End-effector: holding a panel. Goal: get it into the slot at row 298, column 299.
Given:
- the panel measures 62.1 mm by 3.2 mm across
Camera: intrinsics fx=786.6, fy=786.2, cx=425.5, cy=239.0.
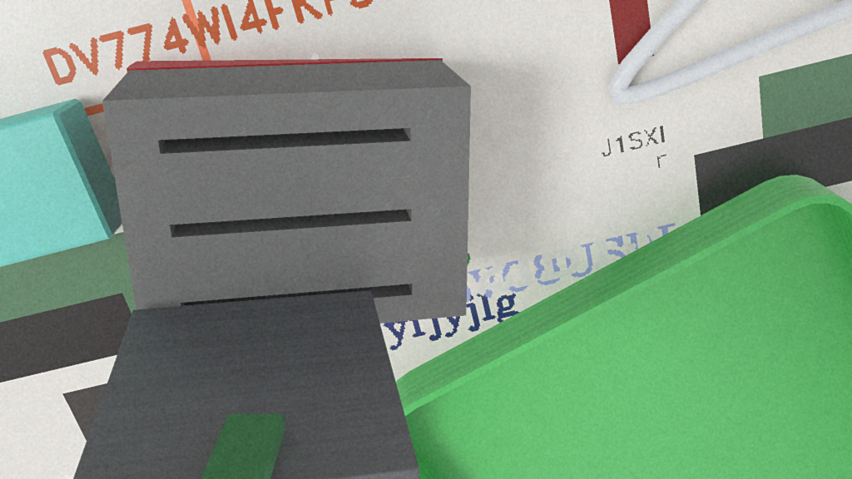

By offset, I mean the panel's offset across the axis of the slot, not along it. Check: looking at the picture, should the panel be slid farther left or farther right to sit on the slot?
Farther right
